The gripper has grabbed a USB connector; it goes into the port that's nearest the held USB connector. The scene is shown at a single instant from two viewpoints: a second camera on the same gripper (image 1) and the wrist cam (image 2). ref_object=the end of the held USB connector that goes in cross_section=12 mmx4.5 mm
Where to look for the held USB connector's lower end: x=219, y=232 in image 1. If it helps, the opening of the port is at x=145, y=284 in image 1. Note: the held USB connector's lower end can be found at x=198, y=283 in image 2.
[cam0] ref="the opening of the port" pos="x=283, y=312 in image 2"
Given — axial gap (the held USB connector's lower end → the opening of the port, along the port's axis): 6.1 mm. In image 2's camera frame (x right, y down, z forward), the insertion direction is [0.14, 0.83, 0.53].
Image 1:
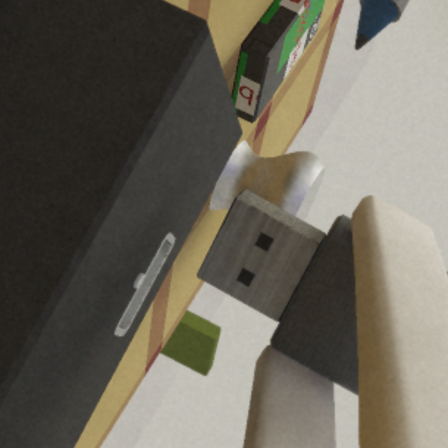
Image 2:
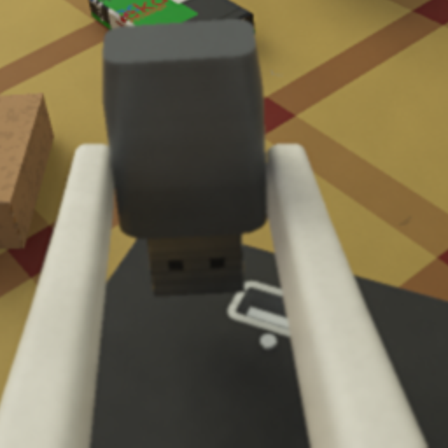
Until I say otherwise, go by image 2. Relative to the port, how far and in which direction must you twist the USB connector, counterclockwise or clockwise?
Twist it 28° clockwise.
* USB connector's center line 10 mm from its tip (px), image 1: x=289, y=270
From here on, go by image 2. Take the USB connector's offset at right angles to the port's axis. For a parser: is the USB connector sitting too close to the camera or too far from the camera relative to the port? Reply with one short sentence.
It is too far from the camera.
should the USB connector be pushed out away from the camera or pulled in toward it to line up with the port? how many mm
pulled in toward the camera, 1 mm
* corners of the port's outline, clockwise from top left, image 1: x=165, y=238, x=171, y=244, x=125, y=329, x=117, y=327
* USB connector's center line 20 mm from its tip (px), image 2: x=189, y=164
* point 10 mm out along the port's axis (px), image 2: x=278, y=259
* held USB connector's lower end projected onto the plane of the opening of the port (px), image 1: x=177, y=210
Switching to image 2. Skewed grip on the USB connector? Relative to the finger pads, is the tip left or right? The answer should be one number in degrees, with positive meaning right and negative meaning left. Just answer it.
4
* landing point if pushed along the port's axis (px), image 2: x=204, y=314
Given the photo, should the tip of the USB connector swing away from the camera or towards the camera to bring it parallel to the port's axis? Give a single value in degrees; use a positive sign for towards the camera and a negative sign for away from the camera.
-2
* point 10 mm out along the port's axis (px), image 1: x=214, y=319
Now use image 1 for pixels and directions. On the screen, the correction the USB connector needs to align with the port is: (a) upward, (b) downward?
(b) downward
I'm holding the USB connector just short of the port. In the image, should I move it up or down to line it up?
down
